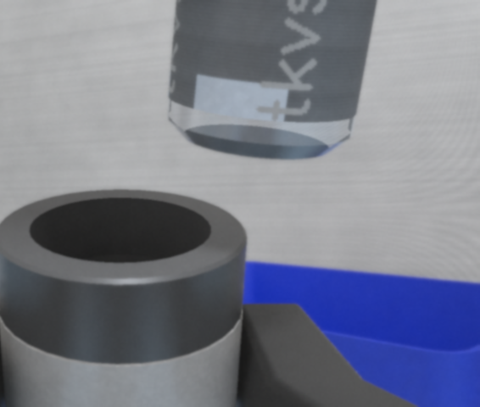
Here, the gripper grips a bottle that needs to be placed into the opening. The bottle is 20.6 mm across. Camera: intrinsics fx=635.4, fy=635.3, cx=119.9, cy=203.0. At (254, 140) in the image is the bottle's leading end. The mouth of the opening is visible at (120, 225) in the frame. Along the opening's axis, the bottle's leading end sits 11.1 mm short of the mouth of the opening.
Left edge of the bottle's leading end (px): (182, 134)
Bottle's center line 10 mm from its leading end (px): (266, 51)
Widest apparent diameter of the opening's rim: 182 px
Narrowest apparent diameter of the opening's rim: 65 px
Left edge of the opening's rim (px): (31, 222)
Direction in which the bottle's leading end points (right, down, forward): [-0.06, 0.94, 0.33]
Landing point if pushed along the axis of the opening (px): (248, 230)

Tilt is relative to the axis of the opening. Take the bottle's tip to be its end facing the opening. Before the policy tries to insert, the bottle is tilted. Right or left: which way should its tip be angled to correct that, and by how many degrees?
Right, 3 degrees

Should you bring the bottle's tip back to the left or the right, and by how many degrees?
The right, 3°

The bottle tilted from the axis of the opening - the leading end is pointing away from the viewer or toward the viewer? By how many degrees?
0°

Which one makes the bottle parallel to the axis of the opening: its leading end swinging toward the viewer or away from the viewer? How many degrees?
0°
